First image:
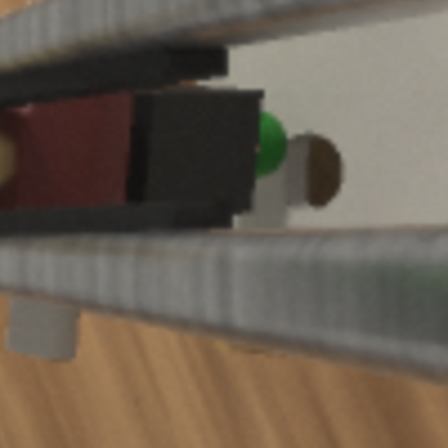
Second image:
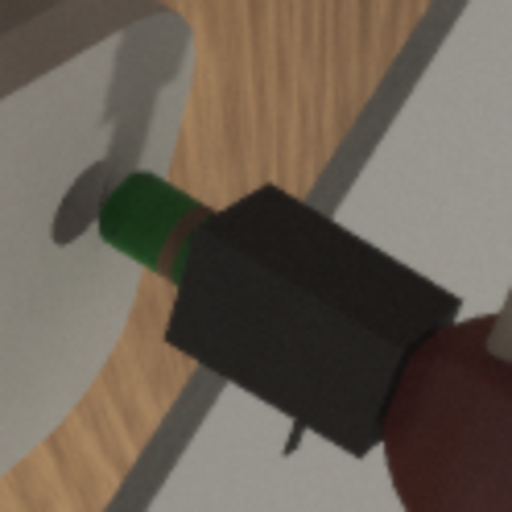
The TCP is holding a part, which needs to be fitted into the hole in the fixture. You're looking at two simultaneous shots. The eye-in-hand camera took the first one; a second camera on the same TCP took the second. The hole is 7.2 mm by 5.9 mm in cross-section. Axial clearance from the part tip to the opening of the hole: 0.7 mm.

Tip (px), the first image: [257, 144]
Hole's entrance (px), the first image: [306, 172]
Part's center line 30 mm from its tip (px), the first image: [66, 155]
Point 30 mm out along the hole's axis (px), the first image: [101, 172]
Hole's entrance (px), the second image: [84, 202]
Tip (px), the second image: [125, 205]
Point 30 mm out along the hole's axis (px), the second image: [447, 419]
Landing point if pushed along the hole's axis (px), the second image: [117, 200]
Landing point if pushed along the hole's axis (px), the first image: [261, 144]

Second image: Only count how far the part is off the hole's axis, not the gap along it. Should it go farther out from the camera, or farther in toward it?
Farther in toward the camera, 5 mm.

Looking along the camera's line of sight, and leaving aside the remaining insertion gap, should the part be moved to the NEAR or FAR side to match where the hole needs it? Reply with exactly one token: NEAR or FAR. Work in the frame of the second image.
NEAR

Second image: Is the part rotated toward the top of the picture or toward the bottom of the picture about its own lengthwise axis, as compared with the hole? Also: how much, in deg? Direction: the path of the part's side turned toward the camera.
Up, 5°

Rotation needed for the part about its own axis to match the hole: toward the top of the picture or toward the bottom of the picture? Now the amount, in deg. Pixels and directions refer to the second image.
Down, 5°

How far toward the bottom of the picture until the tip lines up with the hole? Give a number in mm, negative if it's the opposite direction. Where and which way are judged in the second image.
1

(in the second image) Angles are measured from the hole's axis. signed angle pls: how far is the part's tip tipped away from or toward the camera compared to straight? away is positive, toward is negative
+4°

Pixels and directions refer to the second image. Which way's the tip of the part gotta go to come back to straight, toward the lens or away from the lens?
Toward

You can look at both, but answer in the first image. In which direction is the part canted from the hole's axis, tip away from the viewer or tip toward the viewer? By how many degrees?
Away, 3°

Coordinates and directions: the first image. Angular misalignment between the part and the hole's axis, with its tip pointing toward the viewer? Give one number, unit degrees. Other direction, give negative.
-3
